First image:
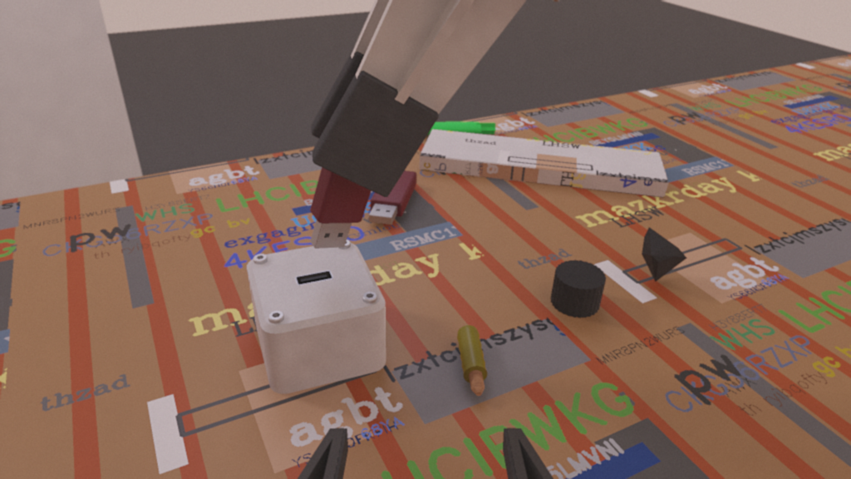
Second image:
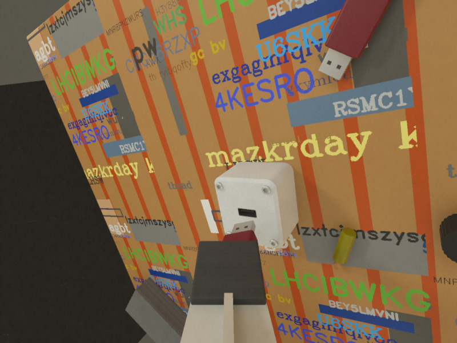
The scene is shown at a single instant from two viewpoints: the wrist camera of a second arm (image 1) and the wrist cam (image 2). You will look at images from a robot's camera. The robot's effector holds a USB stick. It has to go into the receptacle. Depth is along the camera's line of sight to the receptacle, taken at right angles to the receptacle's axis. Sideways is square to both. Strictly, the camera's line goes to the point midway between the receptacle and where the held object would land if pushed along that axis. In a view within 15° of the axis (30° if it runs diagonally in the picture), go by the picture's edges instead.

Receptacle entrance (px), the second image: (247, 212)

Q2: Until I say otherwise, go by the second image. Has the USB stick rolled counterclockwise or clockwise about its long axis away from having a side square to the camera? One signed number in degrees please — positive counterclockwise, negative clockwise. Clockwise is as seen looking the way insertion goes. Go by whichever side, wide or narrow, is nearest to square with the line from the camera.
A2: 35

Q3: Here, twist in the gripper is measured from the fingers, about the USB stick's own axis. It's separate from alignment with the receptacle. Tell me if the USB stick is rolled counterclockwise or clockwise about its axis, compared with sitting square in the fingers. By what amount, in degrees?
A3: Counterclockwise, 23 degrees
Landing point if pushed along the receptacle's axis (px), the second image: (255, 213)
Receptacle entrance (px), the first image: (314, 277)
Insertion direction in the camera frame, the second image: [0.52, -0.37, 0.77]

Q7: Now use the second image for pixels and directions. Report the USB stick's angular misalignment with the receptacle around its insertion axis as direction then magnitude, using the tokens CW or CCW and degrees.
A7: CCW 11

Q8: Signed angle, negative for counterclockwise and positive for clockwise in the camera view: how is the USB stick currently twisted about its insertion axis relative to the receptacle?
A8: -11°
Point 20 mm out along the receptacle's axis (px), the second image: (230, 229)
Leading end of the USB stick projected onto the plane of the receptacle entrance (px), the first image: (329, 274)
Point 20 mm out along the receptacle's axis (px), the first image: (310, 231)
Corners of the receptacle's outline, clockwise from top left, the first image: (295, 277), (329, 270), (332, 278), (298, 285)
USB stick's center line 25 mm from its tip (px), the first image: (345, 184)

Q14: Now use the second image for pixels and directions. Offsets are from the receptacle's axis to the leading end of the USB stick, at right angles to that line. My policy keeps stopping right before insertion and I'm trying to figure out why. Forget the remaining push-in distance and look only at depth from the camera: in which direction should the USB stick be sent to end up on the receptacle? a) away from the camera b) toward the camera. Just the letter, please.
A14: a

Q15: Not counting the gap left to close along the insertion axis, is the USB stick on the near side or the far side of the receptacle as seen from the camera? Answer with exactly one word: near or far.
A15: near
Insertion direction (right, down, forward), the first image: [-0.03, 0.84, 0.54]
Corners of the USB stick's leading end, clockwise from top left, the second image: (234, 223), (253, 219), (256, 226), (237, 230)
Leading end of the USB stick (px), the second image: (245, 225)
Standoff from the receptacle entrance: 13 mm

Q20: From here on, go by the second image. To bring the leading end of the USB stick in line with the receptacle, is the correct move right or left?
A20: Left
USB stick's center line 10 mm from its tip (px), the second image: (241, 235)
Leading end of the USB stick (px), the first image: (327, 244)

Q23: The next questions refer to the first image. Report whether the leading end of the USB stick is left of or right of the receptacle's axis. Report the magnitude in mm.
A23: Right, 6 mm

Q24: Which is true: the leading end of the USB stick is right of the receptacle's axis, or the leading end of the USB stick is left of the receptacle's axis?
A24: Right
